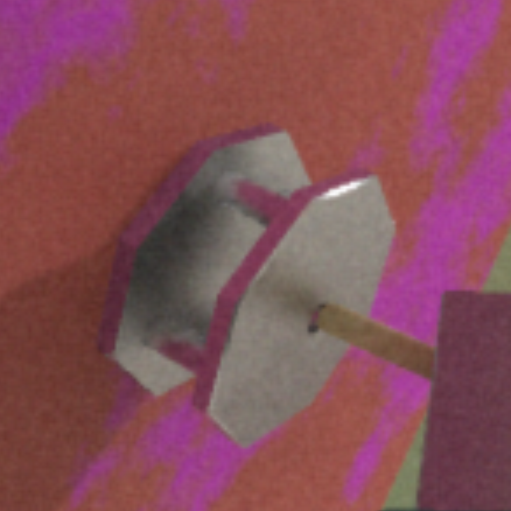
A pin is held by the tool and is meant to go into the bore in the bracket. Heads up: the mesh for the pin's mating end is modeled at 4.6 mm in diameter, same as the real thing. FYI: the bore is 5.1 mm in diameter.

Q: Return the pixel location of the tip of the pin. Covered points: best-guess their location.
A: [327, 316]

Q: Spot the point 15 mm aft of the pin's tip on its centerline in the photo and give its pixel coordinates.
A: [405, 351]

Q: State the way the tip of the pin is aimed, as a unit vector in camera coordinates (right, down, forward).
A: [-0.83, -0.28, 0.49]

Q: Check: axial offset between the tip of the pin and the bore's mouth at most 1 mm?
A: Yes

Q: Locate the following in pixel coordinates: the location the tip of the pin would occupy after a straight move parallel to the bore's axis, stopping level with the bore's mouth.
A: [323, 314]

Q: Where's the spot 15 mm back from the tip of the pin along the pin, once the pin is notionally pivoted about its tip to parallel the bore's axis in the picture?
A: [411, 361]

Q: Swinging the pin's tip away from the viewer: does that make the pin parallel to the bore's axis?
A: No

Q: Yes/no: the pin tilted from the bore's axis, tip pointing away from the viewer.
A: Yes

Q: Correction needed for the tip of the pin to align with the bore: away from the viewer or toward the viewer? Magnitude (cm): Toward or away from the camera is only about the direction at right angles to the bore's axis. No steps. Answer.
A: Toward, 0.10 cm
